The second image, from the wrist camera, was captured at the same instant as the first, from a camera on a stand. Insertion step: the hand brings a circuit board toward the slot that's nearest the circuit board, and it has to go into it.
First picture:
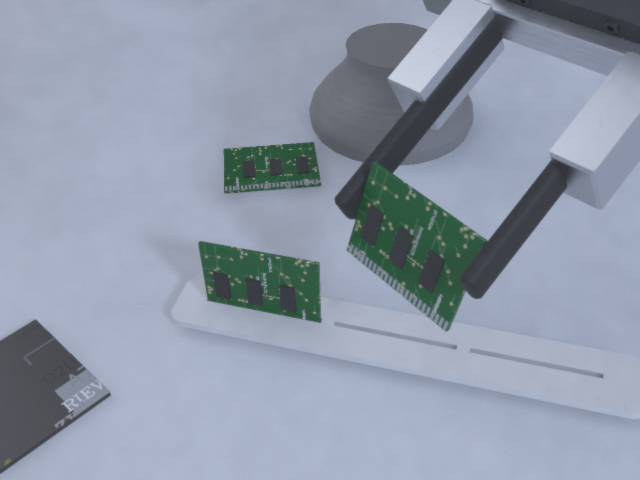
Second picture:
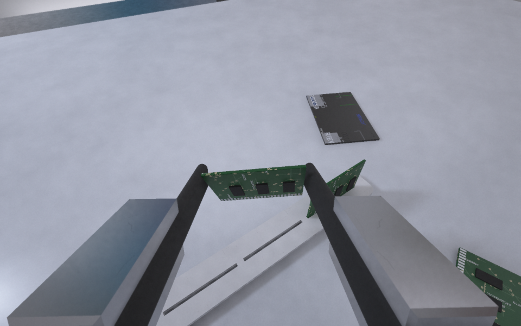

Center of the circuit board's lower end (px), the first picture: (395, 288)
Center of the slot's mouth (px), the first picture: (394, 335)
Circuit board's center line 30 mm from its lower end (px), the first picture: (420, 219)
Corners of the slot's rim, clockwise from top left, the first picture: (334, 321), (457, 345), (456, 349), (332, 325)
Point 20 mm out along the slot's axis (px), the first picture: (396, 300)
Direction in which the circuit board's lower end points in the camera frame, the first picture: [-0.22, 0.80, 0.56]
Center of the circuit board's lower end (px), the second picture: (261, 197)
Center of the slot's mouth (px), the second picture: (274, 239)
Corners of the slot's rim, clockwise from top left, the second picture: (242, 258), (300, 219), (302, 222), (244, 261)
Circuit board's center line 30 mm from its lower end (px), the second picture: (254, 177)
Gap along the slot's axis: 38.8 mm
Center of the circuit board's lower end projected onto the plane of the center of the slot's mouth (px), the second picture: (262, 226)
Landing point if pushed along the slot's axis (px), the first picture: (390, 359)
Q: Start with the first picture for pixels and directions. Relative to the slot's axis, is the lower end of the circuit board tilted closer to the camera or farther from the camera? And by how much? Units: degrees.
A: Closer, 7.8°
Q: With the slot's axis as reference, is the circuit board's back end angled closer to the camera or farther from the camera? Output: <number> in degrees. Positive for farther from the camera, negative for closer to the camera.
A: 7.8
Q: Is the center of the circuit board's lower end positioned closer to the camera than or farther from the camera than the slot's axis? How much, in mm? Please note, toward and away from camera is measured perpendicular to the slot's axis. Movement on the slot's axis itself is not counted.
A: Closer, 12.7 mm
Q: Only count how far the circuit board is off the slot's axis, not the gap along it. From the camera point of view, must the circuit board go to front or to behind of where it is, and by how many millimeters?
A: To behind, 12.7 mm
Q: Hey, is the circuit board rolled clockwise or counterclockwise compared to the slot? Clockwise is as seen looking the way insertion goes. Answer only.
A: Clockwise
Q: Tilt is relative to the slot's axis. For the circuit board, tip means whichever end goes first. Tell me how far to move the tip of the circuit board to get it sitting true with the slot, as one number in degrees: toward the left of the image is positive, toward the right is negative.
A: -12.8°
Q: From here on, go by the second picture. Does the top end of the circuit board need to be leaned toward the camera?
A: No
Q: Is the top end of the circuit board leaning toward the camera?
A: Yes
